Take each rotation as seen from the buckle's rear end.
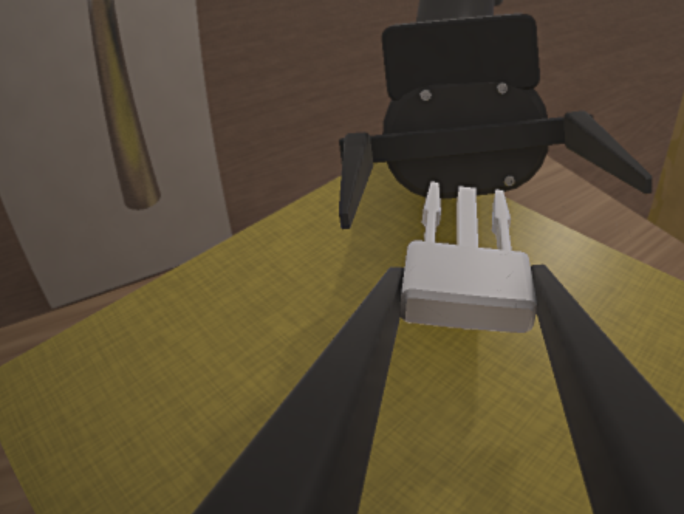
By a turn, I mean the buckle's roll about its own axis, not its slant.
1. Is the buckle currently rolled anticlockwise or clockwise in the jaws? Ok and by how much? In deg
clockwise, 9°

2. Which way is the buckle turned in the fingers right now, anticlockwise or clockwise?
clockwise
